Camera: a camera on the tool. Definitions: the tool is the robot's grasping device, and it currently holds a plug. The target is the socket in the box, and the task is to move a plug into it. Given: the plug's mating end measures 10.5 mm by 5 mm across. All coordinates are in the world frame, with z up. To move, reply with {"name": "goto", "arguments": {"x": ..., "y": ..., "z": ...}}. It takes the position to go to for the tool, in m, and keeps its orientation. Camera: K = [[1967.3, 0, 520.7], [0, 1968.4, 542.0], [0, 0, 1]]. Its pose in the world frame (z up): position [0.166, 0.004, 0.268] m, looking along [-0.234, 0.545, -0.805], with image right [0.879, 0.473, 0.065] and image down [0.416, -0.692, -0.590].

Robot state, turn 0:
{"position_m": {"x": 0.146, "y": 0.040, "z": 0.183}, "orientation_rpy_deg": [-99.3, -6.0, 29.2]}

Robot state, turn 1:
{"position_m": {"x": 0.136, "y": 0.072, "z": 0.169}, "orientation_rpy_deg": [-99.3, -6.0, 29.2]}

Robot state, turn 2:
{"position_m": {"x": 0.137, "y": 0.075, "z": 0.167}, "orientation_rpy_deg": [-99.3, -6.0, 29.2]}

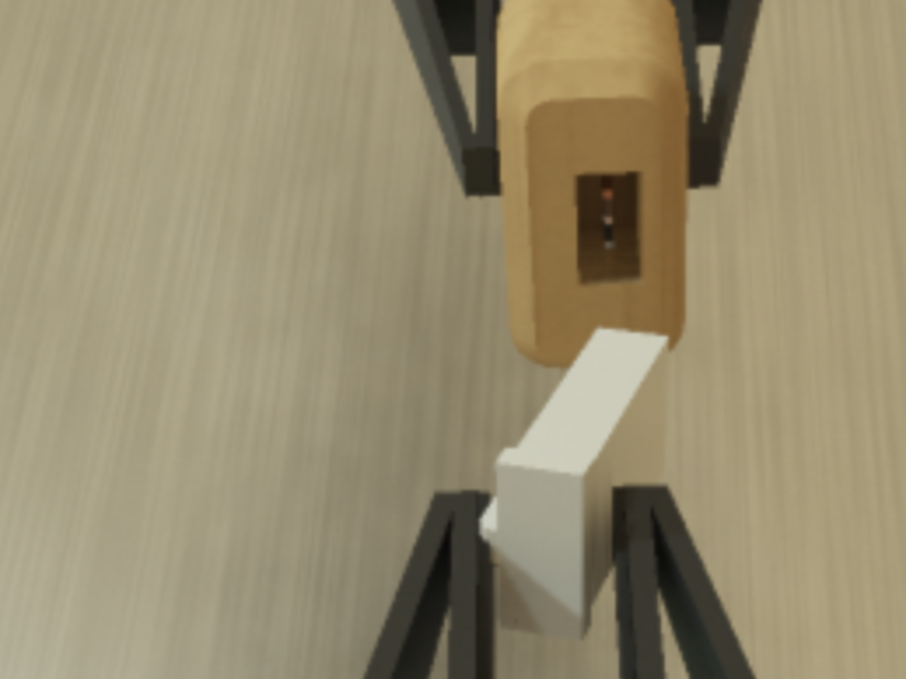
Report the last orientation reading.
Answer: [-99.3, -6.0, 29.2]

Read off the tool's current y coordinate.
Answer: 0.075

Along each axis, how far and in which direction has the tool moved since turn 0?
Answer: {"x": -0.009, "y": 0.035, "z": -0.016}

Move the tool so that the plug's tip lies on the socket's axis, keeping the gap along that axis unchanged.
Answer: {"name": "goto", "arguments": {"x": 0.138, "y": 0.074, "z": 0.162}}
